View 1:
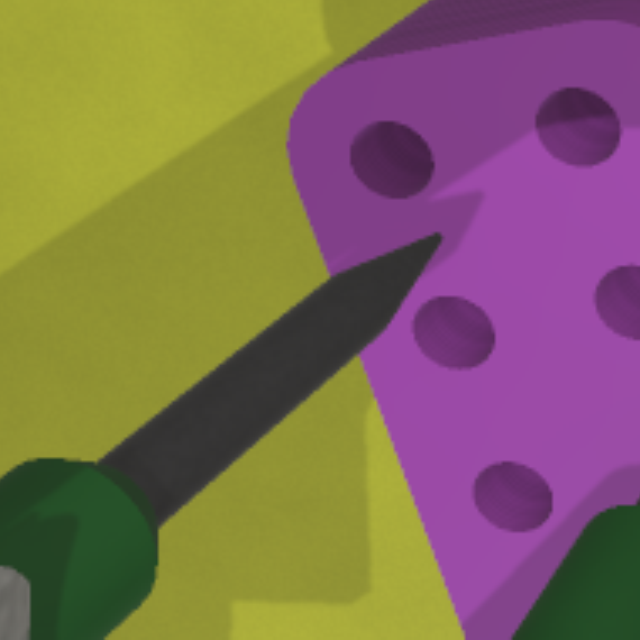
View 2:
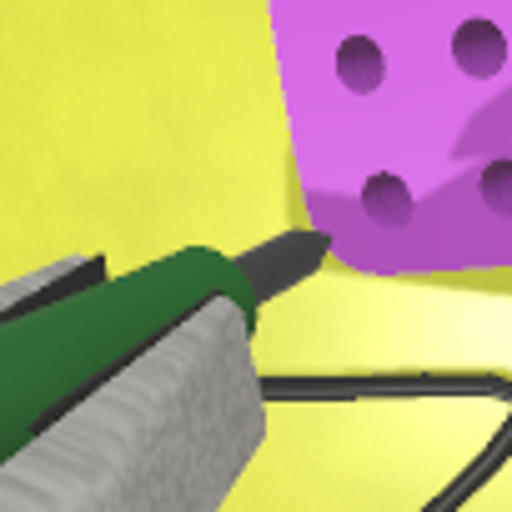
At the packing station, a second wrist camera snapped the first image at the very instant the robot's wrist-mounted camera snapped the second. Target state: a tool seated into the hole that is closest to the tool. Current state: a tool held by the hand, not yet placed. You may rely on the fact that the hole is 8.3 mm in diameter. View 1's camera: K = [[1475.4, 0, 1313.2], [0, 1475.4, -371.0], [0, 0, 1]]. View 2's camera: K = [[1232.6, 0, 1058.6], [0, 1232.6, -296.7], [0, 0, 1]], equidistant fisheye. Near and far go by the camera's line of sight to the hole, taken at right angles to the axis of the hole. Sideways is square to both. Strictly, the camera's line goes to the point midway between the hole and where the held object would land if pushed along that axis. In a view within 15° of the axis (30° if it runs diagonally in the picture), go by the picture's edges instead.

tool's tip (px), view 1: [438, 237]
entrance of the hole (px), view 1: [578, 127]
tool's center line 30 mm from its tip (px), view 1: [95, 521]
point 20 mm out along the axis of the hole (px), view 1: [449, 257]
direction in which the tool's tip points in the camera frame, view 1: [0.14, -0.20, 0.97]
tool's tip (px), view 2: [329, 236]
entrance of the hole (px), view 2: [387, 201]
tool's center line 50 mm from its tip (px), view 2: [113, 351]
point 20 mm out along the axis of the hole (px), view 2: [314, 229]
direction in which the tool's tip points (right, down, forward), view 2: [-0.15, 0.18, 0.97]
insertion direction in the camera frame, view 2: [-0.05, 0.19, 0.98]
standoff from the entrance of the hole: 18.9 mm
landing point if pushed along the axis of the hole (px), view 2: [397, 209]
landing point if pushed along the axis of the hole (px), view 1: [561, 117]

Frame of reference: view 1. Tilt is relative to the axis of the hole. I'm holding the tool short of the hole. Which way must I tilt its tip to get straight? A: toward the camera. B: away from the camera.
B

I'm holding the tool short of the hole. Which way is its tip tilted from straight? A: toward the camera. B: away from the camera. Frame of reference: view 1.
A

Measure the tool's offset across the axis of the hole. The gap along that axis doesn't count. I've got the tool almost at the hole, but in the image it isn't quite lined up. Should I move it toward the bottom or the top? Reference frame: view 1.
bottom

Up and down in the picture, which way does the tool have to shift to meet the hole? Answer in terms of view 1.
Down

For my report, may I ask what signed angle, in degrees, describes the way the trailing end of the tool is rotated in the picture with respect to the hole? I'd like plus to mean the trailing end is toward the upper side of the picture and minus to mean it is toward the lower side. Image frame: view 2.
-3°

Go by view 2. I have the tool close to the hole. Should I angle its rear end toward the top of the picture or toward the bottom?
Top
